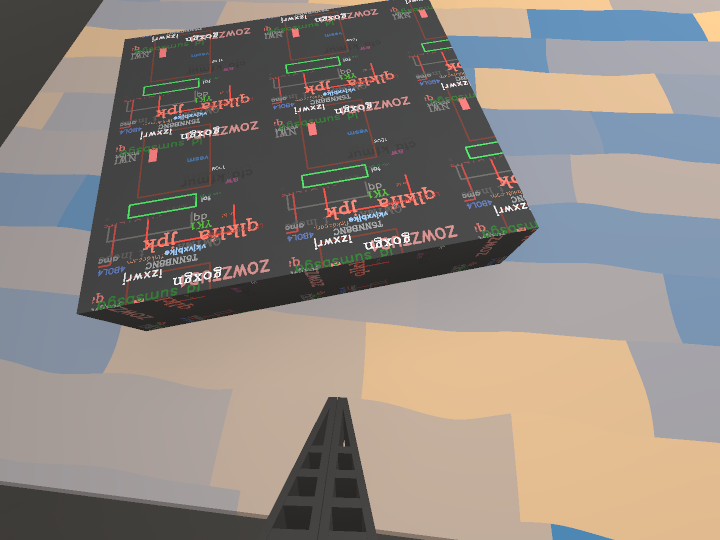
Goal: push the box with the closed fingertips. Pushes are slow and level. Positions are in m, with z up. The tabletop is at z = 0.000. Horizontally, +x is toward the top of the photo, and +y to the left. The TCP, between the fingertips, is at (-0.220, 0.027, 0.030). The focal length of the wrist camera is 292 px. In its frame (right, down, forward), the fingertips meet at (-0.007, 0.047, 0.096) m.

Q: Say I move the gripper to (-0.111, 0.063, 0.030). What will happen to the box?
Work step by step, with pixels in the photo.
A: The push goes from (338, 412) to (267, 155).
In the photo, it goes mostly up.
The center of mass is at (301, 144). Projected to the push's height, it's at (296, 125).
The push's line passes left of the center of mass.
Pushing up, left of the center of mass, turns it clockwise.
Answer: It slides, and turns clockwise by about 10° (seen from above).

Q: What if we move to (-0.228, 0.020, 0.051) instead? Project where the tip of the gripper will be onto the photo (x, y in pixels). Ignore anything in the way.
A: (357, 455)
